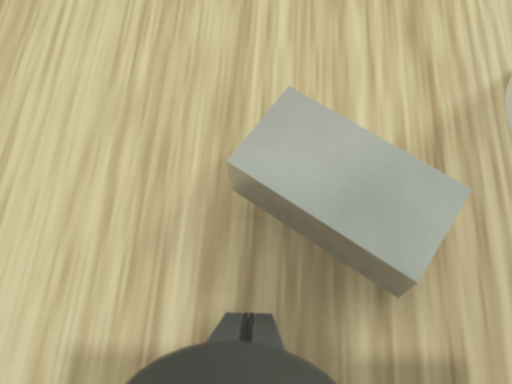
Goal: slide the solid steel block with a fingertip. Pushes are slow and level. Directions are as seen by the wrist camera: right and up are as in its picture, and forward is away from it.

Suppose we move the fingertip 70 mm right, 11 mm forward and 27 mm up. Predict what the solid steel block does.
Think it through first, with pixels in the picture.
The push goes from (248, 322) to (441, 240).
In the picture, it goes mostly right.
The center of mass is at (342, 189).
The push's line passes below the center of mass.
Pushing right, below the center of mass, turns it counterclockwise.
Answer: It slides, and turns counterclockwise by about 30° (seen from above).

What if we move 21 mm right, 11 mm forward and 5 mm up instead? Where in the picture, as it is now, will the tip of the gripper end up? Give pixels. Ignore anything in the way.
(305, 301)
